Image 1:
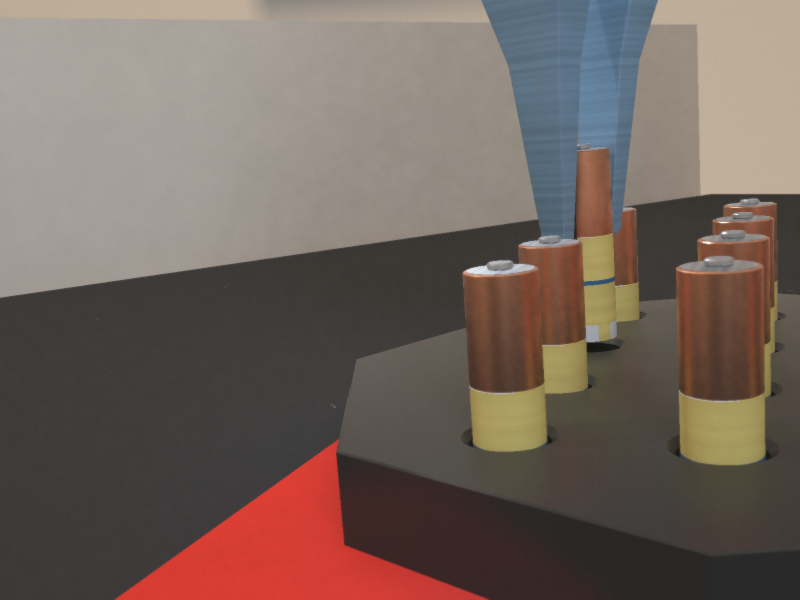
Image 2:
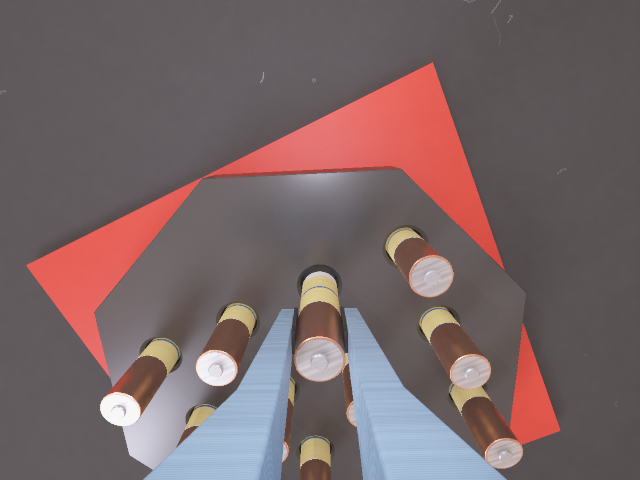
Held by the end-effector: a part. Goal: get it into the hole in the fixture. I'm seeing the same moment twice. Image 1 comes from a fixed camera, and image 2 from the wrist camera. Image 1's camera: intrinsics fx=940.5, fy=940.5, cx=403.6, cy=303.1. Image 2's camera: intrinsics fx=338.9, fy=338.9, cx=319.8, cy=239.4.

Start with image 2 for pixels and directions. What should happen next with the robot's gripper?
It's lined up and straight, so guide it straight in.
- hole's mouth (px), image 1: (590, 344)
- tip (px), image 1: (589, 337)
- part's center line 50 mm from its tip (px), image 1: (581, 149)
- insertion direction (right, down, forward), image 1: [0.07, 0.98, 0.17]
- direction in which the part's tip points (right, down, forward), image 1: [0.08, 0.98, 0.18]
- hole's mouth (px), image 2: (319, 285)
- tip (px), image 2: (319, 287)
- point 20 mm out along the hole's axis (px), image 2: (319, 307)
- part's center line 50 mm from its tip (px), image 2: (319, 360)
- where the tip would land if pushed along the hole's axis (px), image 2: (319, 285)
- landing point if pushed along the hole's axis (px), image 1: (590, 344)
